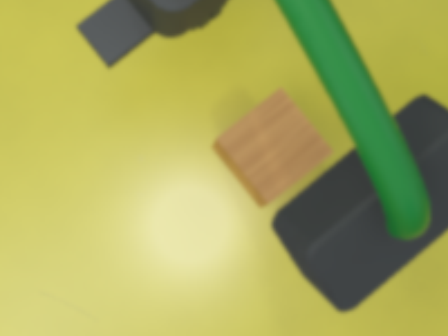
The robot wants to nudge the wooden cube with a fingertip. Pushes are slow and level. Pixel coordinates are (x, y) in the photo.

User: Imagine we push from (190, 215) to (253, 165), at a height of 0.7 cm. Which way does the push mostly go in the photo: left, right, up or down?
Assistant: right

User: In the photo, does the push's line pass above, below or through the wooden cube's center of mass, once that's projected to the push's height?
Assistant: Through it

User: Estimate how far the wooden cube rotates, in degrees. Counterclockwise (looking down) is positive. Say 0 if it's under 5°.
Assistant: 0
